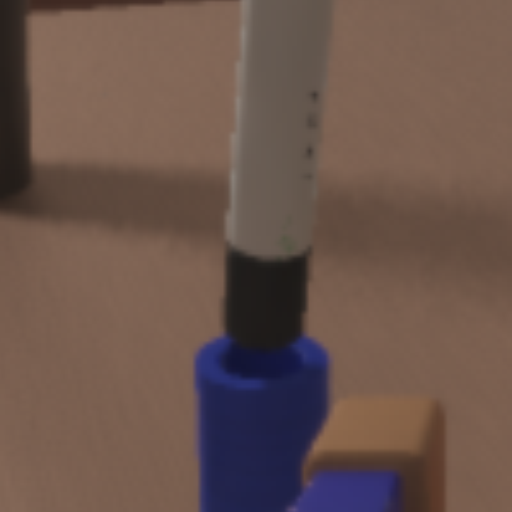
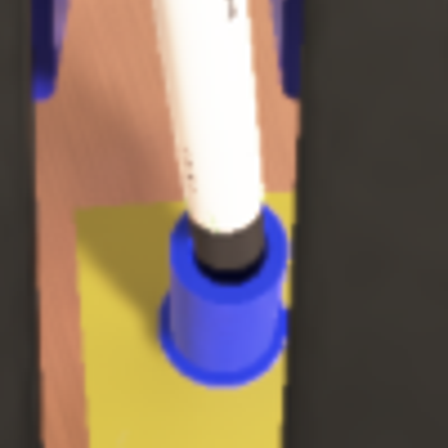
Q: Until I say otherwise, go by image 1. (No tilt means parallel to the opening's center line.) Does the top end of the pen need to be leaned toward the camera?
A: No
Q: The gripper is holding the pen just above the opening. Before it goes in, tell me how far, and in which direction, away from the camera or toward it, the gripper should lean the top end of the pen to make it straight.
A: 7 degrees, away from the camera
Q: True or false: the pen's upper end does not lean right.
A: false
